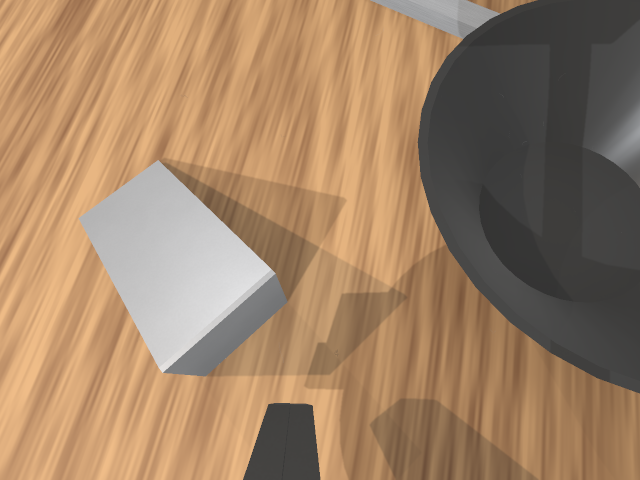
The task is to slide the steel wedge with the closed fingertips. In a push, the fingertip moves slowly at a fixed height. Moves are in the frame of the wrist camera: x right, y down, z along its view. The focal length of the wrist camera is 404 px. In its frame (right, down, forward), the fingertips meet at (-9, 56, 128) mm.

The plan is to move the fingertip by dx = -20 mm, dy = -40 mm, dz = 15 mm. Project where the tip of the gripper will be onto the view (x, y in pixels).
(239, 283)

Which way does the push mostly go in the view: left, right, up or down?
up

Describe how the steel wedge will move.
It slides, and turns counterclockwise by about 10° (seen from above).
